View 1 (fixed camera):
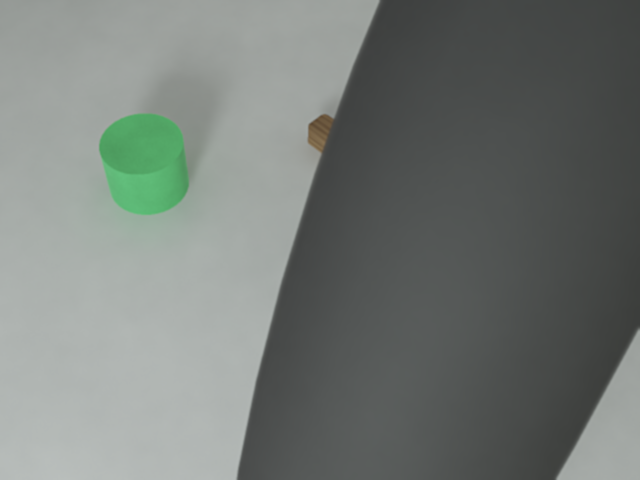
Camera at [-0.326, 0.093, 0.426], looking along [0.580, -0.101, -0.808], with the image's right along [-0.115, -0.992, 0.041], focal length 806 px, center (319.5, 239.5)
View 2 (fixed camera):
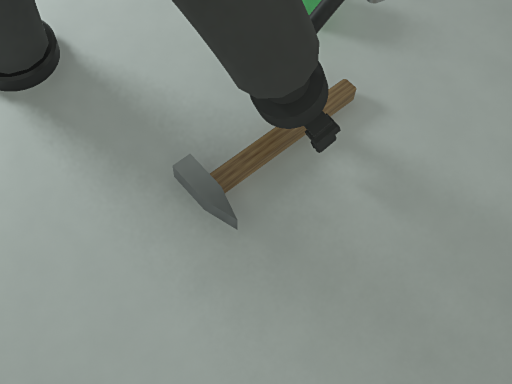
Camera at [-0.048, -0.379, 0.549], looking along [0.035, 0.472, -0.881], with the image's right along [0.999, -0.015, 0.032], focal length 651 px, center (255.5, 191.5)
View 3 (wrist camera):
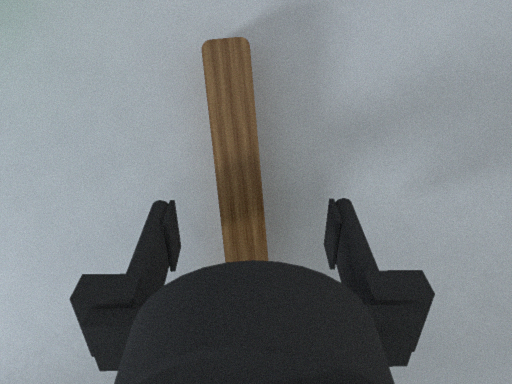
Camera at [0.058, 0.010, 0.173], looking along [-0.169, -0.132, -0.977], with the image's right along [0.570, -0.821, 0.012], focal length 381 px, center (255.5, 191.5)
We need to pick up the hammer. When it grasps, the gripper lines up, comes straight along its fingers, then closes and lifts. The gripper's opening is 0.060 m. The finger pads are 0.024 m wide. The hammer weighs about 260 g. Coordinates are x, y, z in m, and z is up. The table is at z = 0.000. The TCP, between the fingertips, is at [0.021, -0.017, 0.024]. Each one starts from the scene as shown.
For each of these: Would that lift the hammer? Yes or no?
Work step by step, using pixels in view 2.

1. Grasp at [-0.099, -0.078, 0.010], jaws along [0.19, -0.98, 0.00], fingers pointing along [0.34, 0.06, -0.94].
Open fingertips: [174, 153] and [183, 208]
Their height above the table: 0.010 m
Way in: clear.
The fingers overlap it by 0.012 m from their tips.
They meet a corner or a slope.
That's too steep for friction to hold.
Answer: No

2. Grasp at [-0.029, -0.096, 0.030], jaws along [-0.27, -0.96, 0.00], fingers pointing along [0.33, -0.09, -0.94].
Open fingertips: [245, 215] and [262, 160]
Their height above the table: 0.030 m
Way in: clear.
Between the pads: nothing. They close 0.006 m short of it.
Answer: No

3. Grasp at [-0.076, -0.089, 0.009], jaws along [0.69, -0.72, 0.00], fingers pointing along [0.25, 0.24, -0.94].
Open fingertips: [181, 170] and [224, 211]
Their height above the table: 0.009 m
Way in: a finger hits the hammer at [175, 168].
Answer: No

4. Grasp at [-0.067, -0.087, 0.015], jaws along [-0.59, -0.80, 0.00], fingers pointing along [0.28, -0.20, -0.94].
Open fingertips: [191, 209] and [231, 164]
Their height above the table: 0.015 m
Way in: a finger hits the hammer at [227, 161].
Answer: No

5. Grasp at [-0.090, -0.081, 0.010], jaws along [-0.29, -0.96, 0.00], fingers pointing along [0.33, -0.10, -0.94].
Open fingertips: [177, 210] and [197, 156]
Their height above the table: 0.010 m
Way in: clear.
The fingers overlap it by 0.016 m from their tips.
Width at the pads: 0.032 m
Once gripped, the pads press on it head-on.
Weight: about 260 g
Center of mass: [214, 181]
The pads can hold that.
Answer: Yes
